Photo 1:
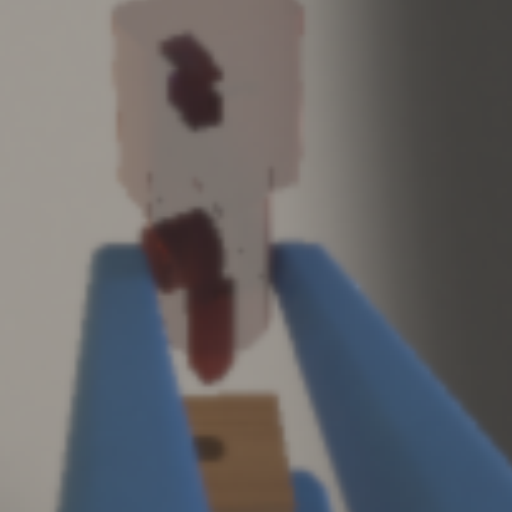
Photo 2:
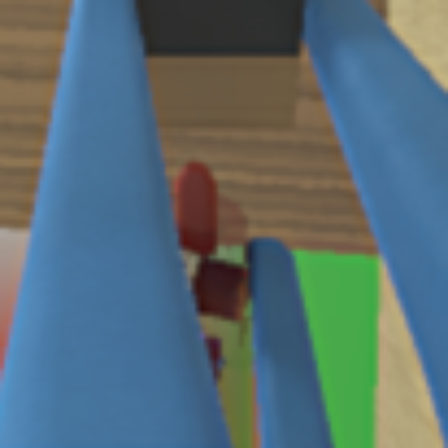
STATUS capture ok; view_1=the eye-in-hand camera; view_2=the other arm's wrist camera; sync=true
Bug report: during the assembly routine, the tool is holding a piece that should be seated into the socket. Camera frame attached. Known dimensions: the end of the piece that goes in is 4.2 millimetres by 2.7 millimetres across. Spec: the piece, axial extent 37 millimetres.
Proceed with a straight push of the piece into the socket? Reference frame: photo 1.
No. Tilt the piece's back end 2.8° right, pivoting on its tip. Turn it 21.9° clockwise, as seen from its back end. Move the piece 0.6 mm left and 0.8 mm away from the camera. Then slide it straight in.

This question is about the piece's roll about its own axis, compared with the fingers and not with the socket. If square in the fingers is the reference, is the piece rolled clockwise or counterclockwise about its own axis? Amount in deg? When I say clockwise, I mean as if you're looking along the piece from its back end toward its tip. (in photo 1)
Unclear from this view: probably between 15.0° counterclockwise and 49.0° counterclockwise. I'd look again from closer, or from another side.
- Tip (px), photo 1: [212, 377]
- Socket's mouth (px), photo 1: [200, 448]
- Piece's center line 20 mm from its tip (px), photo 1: [209, 190]
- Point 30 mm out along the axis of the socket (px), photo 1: [215, 172]
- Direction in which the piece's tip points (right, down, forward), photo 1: [0.06, 0.82, 0.57]
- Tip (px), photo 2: [196, 165]
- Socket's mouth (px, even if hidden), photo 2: [205, 82]
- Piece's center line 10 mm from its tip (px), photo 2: [196, 246]
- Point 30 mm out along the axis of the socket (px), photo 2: [191, 321]
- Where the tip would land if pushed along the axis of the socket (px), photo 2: [200, 88]
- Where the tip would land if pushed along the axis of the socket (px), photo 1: [208, 455]

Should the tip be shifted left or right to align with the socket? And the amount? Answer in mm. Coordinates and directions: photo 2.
0.4 mm right
